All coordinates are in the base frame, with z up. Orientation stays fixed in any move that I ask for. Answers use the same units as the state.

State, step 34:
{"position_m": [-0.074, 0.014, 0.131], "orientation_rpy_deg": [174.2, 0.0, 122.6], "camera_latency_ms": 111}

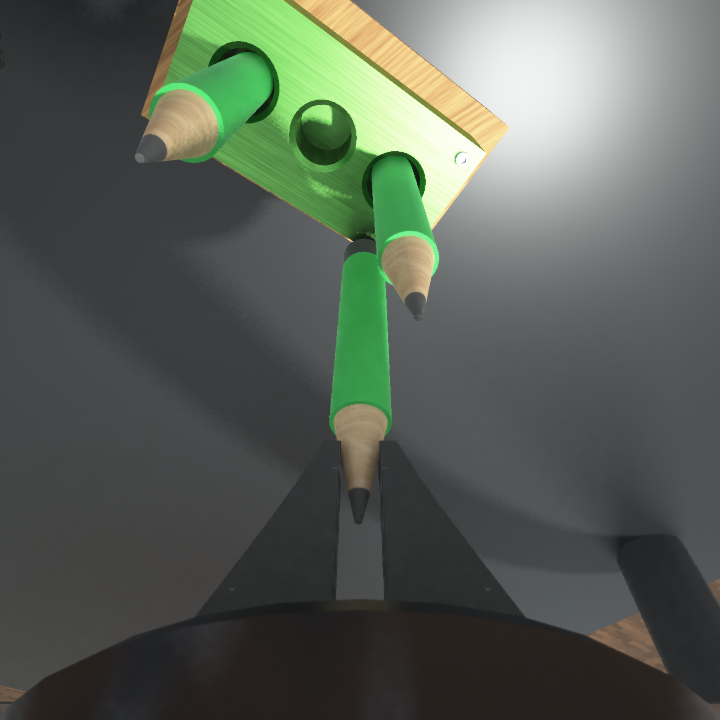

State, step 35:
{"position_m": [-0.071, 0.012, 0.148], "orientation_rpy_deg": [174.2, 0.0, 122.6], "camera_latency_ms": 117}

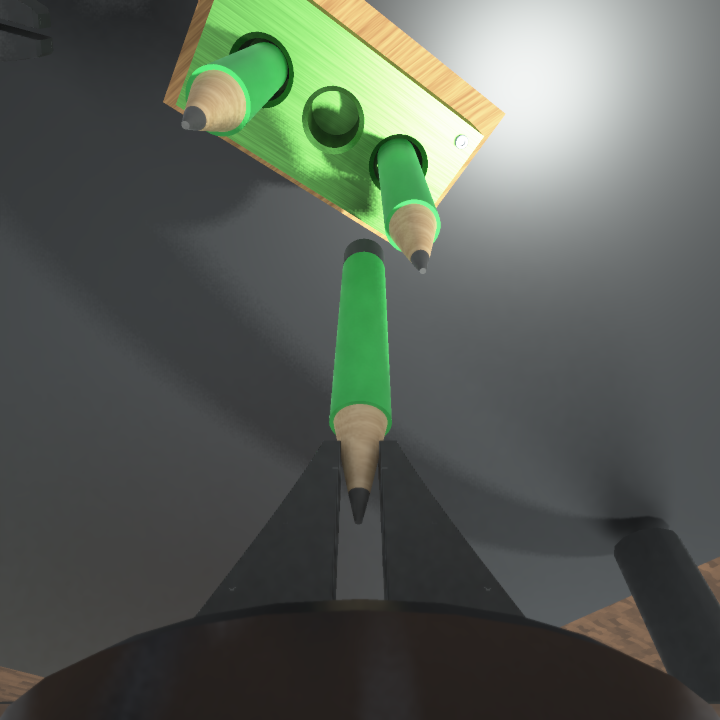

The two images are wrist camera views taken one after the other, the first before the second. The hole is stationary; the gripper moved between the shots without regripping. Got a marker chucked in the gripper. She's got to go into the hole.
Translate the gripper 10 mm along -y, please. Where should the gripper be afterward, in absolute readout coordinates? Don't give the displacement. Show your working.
Now at [-0.071, 0.012, 0.148]
Move by [0.000, -0.010, 0.000]
x: -0.071 + 0.000 = -0.071
y: 0.012 - 0.010 = 0.002
z: 0.148 + 0.000 = 0.148
Answer: [-0.071, 0.002, 0.148]
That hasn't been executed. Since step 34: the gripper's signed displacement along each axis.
[0.003, -0.002, 0.017]
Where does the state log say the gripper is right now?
[-0.071, 0.012, 0.148]
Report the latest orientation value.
[174.2, 0.0, 122.6]
